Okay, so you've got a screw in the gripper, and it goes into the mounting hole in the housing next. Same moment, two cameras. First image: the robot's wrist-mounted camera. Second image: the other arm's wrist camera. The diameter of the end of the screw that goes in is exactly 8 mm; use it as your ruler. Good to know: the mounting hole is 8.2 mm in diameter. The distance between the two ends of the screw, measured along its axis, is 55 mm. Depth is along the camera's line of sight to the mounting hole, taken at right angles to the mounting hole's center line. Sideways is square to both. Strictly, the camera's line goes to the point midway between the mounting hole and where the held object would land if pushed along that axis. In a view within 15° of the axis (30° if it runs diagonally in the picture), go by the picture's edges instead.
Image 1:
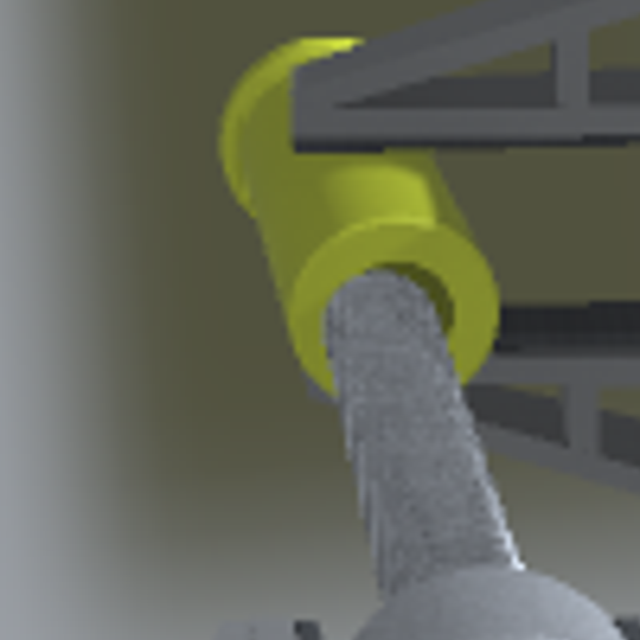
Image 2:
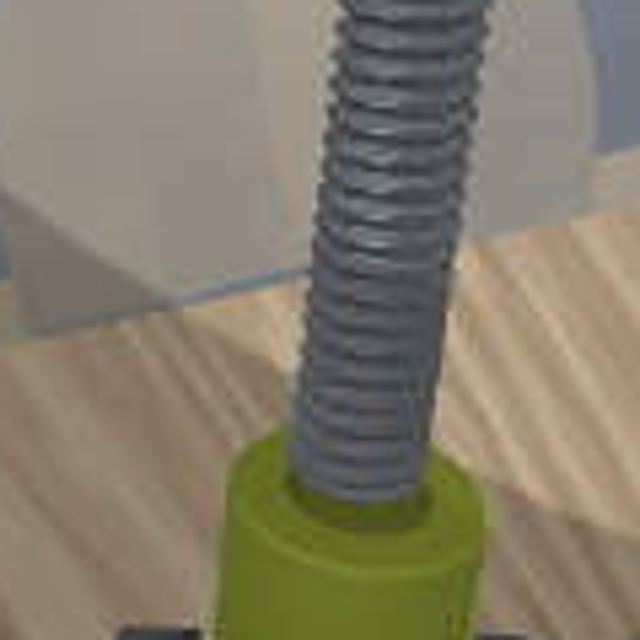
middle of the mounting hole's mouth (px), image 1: (395, 317)
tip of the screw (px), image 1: (378, 322)
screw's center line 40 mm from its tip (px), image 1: (463, 624)
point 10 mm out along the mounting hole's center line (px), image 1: (419, 379)
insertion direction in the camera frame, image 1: [-0.01, -0.23, 0.97]
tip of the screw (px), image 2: (356, 467)
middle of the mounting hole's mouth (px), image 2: (358, 490)
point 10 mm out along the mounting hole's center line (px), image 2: (377, 337)
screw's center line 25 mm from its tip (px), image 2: (407, 57)
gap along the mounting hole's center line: 0.001 m
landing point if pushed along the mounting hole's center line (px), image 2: (355, 477)
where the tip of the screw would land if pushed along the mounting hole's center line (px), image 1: (376, 318)
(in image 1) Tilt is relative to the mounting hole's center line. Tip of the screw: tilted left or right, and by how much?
Right by 2°
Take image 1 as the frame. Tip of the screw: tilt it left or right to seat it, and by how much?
Left by 2°
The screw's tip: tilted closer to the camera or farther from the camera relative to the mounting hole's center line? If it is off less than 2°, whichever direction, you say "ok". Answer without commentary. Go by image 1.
ok
